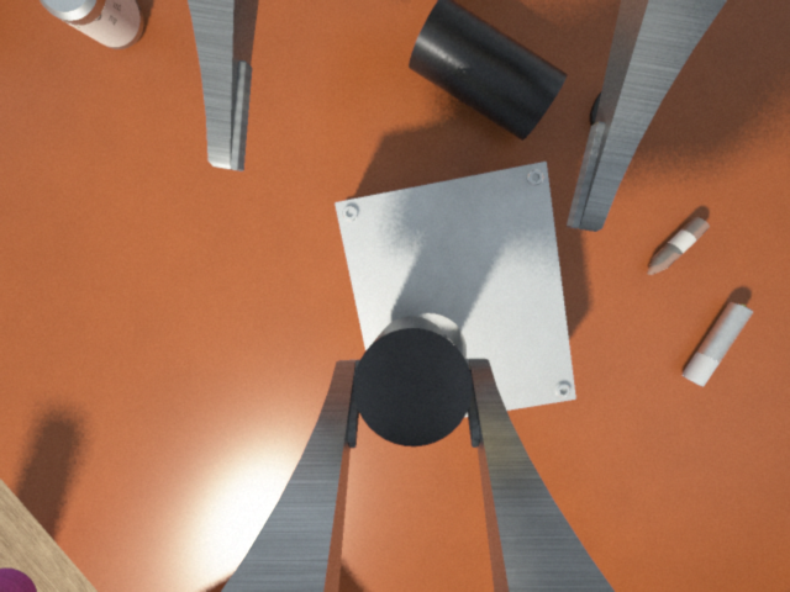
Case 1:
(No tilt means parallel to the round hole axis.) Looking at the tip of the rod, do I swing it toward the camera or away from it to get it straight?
Toward
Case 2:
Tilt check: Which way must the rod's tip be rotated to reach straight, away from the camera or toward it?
The tip must be rotated 10° toward the camera.
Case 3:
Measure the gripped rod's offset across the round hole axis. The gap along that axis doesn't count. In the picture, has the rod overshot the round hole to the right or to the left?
It has overshot to the left.
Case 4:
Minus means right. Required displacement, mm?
-6.8 mm
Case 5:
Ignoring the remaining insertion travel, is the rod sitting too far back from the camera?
No.
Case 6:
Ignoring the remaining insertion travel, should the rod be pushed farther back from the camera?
Yes.
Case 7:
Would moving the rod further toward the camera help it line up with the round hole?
No
